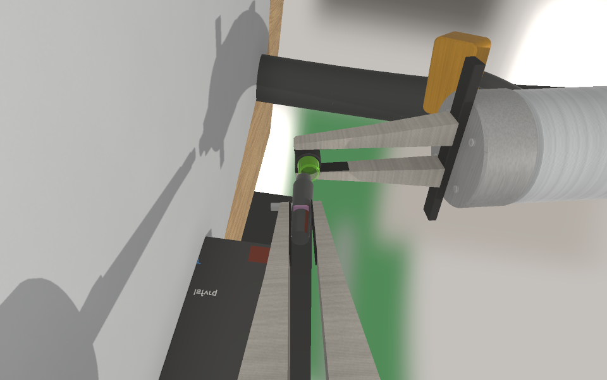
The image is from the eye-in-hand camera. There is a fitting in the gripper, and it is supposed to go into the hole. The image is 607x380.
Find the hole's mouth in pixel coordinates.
x=308, y=173
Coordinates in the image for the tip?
x=303, y=179
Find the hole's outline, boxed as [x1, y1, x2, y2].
[300, 166, 317, 180]
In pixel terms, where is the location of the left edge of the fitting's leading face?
x=296, y=179
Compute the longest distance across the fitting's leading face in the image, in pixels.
15 px
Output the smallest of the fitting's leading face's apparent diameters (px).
12 px
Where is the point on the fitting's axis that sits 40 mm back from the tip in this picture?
x=300, y=225
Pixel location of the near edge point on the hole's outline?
x=308, y=166
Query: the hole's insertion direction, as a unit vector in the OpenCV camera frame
[-0.03, -0.64, 0.77]
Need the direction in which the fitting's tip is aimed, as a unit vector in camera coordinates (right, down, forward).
[0.04, -0.57, 0.82]
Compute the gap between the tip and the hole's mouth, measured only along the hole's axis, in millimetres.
9.4 mm
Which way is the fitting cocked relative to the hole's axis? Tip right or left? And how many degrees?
right, 4 degrees
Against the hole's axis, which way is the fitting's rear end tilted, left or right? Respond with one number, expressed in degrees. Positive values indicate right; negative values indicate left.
-4
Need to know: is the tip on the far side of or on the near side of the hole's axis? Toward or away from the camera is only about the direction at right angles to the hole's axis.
near side
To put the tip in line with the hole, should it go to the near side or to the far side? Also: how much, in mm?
far side, 3.6 mm
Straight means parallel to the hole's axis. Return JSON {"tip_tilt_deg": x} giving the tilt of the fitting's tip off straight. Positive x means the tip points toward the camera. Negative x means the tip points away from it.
{"tip_tilt_deg": -6}
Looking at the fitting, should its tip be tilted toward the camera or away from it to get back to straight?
toward
